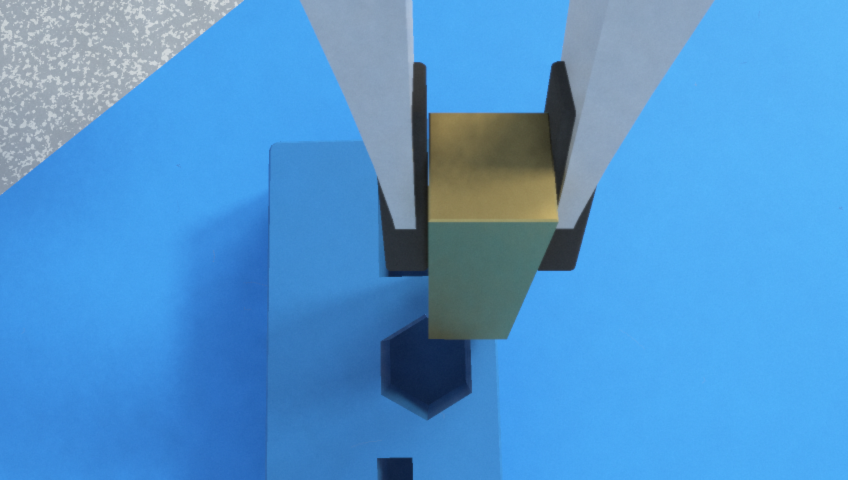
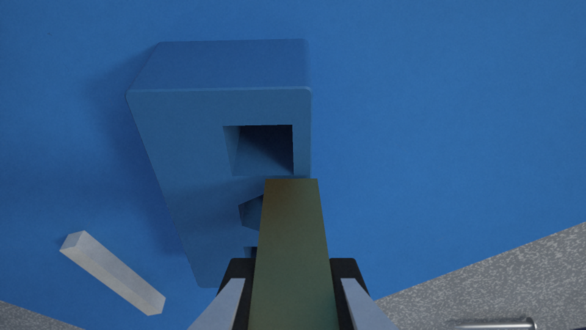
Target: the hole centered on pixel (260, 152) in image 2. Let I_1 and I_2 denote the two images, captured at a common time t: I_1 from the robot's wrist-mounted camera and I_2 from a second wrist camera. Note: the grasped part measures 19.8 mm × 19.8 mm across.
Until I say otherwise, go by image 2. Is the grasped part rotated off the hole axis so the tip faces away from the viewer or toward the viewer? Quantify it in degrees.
away, 15 degrees
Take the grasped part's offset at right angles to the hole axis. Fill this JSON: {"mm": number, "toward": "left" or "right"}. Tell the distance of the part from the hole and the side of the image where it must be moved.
{"mm": 12.9, "toward": "left"}
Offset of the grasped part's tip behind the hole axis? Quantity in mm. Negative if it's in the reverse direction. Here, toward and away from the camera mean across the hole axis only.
18.8
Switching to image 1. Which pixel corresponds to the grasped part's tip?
(466, 302)
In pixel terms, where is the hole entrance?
(422, 231)
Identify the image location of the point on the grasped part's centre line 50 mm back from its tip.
(481, 220)
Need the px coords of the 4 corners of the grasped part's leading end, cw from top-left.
(428, 266), (503, 266), (506, 339), (428, 339)
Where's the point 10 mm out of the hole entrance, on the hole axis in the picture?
(422, 225)
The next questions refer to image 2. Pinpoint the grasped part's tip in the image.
(291, 200)
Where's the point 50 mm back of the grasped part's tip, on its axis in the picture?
(292, 299)
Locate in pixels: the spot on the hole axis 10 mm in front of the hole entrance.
(258, 170)
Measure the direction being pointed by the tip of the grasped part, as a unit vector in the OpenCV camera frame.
[-0.01, -0.45, 0.89]
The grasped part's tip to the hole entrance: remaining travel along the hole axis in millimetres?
6.3 mm
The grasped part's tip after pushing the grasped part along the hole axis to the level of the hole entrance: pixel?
(291, 188)
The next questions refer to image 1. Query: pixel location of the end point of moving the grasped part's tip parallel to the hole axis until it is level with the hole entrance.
(465, 303)
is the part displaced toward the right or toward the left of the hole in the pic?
toward the right
